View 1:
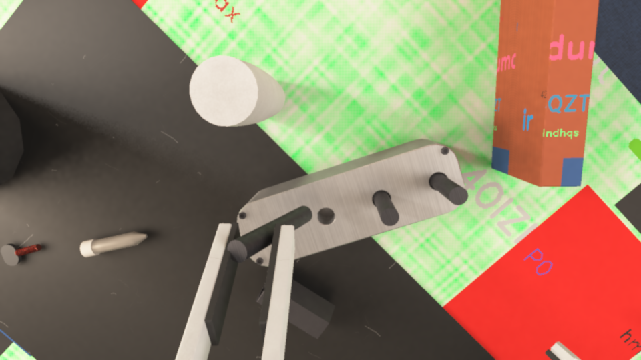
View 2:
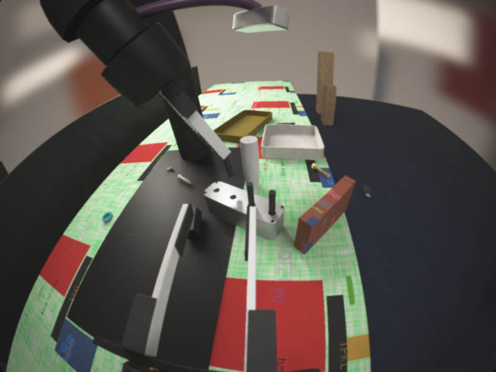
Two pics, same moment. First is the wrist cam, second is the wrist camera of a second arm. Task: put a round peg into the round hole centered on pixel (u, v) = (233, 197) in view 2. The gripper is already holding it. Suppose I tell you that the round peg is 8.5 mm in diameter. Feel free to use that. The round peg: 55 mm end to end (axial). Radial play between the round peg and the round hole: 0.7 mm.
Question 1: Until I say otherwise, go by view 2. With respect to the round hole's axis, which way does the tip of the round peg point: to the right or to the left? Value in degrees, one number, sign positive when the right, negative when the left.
10

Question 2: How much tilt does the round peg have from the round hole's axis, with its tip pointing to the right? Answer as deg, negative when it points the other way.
10

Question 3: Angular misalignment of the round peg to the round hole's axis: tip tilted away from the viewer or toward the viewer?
toward

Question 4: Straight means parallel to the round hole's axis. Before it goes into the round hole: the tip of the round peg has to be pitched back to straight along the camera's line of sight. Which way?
Away from the lens

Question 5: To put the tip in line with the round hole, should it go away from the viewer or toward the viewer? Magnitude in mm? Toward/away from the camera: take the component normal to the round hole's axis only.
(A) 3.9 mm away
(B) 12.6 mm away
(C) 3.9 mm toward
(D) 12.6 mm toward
D

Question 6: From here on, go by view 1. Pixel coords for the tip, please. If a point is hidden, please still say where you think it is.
(304, 214)

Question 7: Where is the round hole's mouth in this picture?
(326, 216)

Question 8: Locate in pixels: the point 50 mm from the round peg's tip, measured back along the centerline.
(245, 247)

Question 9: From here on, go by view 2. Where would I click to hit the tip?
(231, 176)

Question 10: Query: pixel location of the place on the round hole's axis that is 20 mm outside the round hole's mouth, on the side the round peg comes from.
(231, 186)

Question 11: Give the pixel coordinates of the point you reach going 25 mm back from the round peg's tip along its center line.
(225, 159)

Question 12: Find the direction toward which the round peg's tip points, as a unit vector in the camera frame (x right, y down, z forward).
[0.30, 0.88, 0.36]

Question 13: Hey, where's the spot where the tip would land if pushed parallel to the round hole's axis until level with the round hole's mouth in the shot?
(234, 191)

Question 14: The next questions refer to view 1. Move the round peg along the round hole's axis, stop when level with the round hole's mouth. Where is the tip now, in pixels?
(308, 200)
